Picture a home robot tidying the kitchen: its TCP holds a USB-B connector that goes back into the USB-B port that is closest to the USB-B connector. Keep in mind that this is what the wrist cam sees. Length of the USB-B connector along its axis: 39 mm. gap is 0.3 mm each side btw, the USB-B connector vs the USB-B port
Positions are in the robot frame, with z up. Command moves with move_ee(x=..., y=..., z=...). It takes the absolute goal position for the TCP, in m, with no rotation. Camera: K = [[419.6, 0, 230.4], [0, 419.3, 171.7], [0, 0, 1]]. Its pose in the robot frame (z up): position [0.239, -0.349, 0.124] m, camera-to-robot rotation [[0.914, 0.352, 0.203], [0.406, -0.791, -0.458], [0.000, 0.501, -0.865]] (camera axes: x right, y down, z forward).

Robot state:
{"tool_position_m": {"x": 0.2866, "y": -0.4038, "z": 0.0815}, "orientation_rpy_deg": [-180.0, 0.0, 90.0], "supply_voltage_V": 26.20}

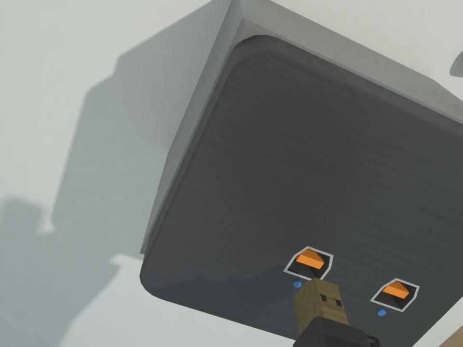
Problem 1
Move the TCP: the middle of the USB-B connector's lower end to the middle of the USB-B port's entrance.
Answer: move_ee(x=0.2866, y=-0.4038, z=0.0728)
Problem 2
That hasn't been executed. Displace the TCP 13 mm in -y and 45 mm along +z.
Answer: move_ee(x=0.2866, y=-0.4168, z=0.1265)
